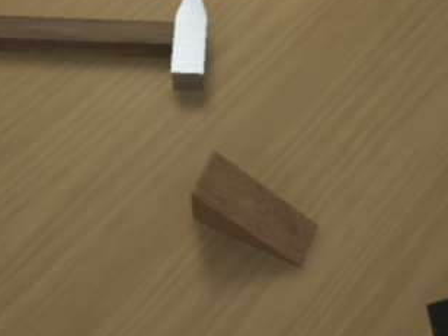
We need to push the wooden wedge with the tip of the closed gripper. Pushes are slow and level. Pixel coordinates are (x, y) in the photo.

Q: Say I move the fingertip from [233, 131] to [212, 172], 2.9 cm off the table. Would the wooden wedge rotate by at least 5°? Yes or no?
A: Yes
